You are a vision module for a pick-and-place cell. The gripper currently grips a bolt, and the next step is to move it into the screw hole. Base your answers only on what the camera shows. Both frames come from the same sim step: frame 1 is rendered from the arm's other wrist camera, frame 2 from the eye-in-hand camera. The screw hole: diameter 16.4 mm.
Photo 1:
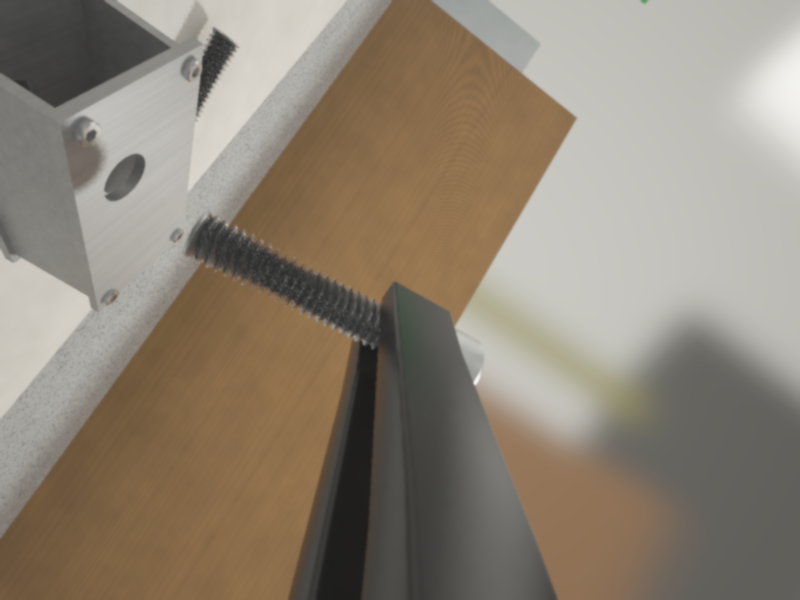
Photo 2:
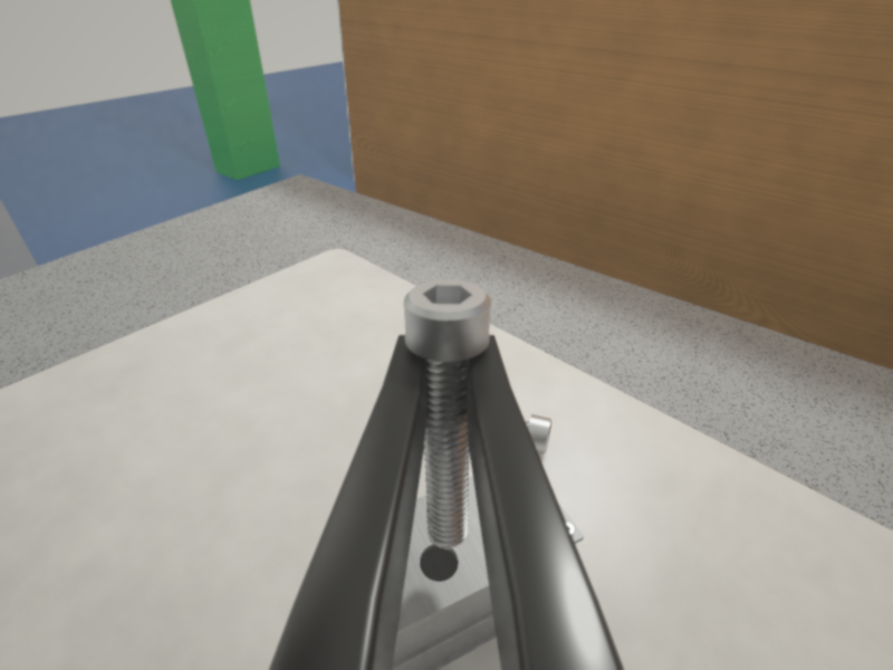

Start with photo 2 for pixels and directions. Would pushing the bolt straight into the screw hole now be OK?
No. Tilt the bolt's rear end 8° towards the camera, pivoting on its leading end. Move the bolt 3 mm left. Then slide it straight in.
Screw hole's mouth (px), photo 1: (125, 177)
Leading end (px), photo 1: (195, 232)
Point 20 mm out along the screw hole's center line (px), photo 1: (187, 217)
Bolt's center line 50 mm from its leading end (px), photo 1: (341, 307)
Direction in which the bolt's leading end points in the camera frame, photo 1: [-0.85, -0.46, -0.27]
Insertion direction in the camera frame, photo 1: [-0.82, -0.54, -0.16]
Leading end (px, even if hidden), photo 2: (447, 532)
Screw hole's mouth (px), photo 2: (439, 561)
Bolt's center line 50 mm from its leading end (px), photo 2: (447, 433)
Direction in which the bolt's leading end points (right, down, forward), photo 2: [0.00, 0.87, 0.50]
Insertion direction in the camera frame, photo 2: [-0.03, 0.79, 0.61]
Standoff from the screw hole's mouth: 24 mm
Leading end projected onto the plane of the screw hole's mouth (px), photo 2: (445, 563)
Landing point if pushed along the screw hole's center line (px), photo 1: (121, 185)
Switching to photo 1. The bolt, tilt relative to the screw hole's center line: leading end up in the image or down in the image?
Down
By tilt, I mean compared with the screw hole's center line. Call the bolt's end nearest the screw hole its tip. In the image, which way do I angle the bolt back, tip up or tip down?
Tip up
